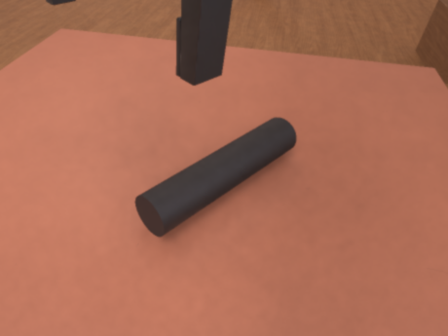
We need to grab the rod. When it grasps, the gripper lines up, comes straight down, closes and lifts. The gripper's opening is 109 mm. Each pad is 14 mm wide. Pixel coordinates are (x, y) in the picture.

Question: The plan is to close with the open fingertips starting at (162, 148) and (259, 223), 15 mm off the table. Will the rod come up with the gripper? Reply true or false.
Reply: true
